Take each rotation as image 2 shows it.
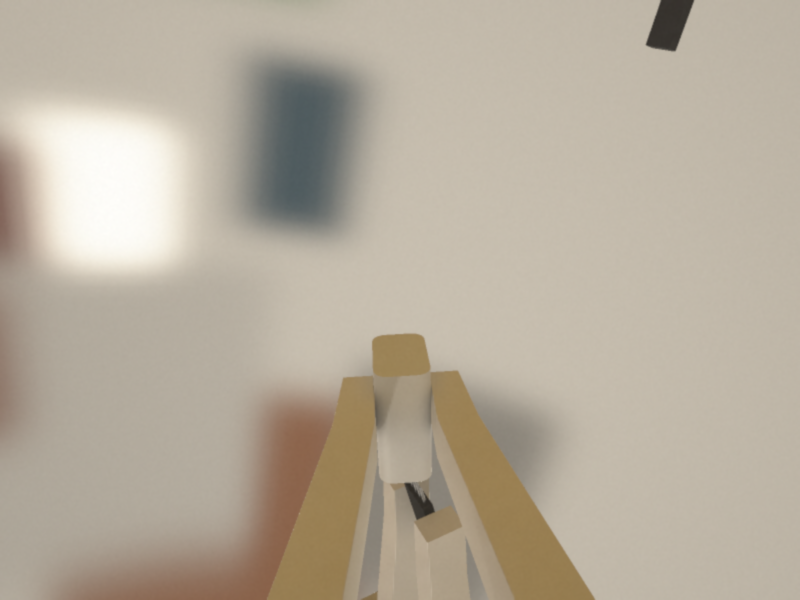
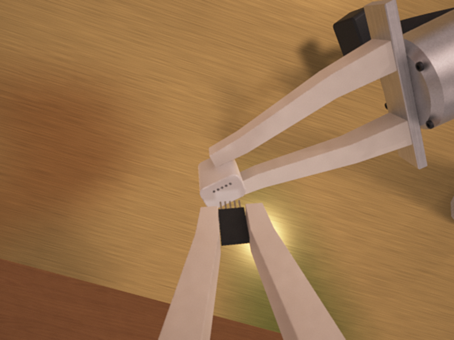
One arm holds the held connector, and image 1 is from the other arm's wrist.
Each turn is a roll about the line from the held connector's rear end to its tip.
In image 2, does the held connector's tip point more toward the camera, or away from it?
away
